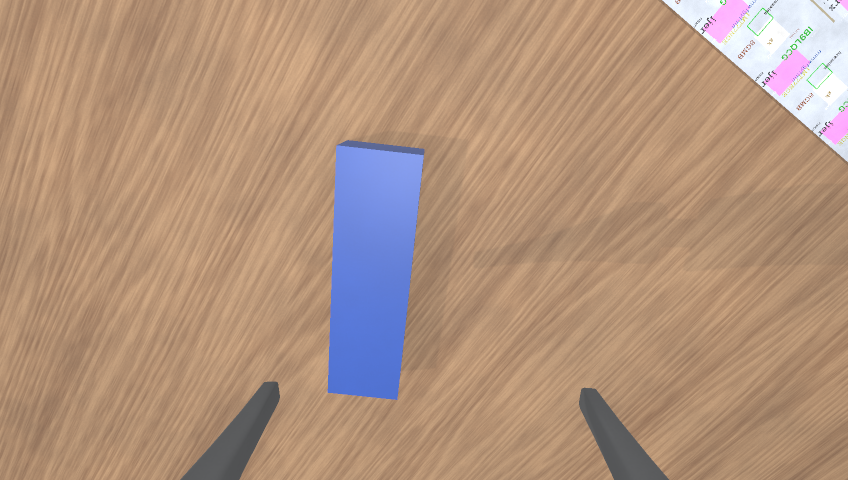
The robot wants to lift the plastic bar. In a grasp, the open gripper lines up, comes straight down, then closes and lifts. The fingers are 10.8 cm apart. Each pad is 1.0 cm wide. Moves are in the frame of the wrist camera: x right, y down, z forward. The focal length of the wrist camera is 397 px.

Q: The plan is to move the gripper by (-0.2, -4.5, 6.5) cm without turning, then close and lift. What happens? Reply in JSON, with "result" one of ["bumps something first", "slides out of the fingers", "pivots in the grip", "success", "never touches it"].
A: {"result": "success"}
